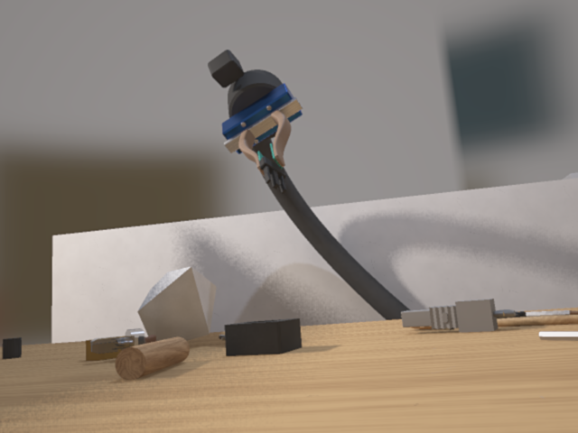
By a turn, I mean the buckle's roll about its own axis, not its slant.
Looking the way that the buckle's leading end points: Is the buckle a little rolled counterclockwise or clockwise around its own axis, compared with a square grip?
Clockwise

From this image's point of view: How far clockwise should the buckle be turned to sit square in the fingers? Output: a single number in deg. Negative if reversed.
19
